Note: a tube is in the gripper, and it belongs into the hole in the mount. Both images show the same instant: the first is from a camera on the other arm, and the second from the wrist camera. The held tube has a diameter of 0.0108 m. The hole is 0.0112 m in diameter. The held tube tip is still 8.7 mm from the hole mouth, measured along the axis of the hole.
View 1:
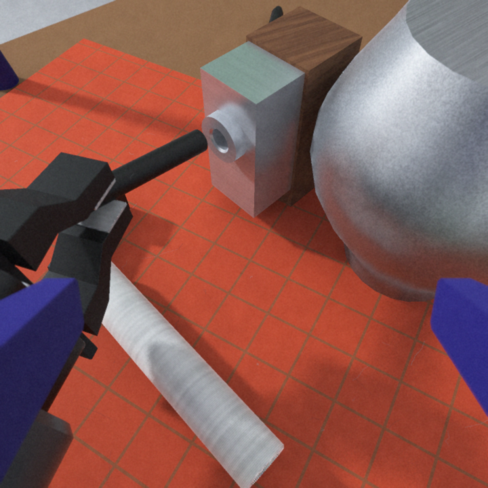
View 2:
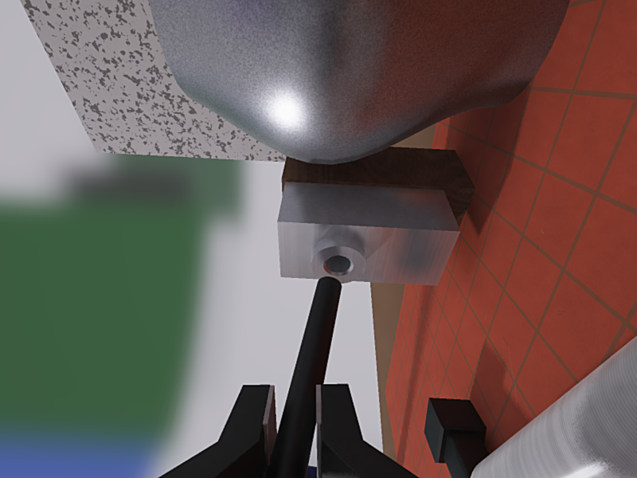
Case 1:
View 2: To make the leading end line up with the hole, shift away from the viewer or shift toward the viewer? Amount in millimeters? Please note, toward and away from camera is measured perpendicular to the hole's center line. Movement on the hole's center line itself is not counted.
toward, 2.9 mm

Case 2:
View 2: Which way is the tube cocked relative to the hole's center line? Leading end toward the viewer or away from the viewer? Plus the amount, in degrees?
away, 3°

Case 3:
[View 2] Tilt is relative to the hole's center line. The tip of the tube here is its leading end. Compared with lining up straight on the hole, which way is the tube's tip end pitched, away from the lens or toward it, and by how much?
Away from the lens, 3°

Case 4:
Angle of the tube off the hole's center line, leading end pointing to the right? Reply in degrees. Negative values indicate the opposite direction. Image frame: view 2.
9
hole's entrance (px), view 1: x=218, y=140
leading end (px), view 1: x=199, y=140
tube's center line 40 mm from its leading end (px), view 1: x=128, y=177
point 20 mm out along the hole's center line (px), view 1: x=186, y=161
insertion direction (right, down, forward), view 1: [0.72, -0.58, 0.39]
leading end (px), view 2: x=329, y=285
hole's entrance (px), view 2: x=338, y=265
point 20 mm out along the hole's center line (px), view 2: x=338, y=302
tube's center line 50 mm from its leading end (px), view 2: x=303, y=400
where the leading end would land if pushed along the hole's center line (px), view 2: x=329, y=270
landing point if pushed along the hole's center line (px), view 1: x=213, y=131

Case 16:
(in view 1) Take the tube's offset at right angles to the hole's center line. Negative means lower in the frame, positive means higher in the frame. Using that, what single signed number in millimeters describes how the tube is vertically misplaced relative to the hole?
+4.6 mm

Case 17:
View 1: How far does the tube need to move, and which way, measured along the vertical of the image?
4.6 mm toward the bottom

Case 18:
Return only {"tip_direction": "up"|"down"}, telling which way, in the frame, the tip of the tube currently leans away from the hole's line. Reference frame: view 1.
{"tip_direction": "down"}

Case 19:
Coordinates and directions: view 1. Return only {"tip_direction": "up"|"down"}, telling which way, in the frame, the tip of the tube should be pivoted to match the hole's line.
{"tip_direction": "up"}
